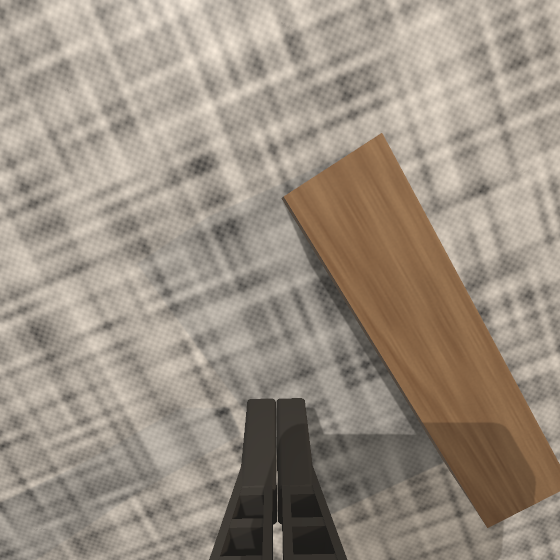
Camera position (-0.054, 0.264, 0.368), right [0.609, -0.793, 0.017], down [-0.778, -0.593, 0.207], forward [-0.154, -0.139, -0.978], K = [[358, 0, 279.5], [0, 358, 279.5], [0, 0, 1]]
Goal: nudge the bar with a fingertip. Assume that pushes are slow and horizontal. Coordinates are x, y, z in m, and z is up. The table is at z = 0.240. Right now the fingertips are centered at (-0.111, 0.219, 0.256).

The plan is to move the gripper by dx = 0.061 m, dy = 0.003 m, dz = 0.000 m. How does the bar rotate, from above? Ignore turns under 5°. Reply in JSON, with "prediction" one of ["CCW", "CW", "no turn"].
{"prediction": "CW"}

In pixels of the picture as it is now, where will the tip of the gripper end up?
(383, 273)

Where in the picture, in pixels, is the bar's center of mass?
(420, 336)

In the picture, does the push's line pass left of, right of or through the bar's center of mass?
Left of it
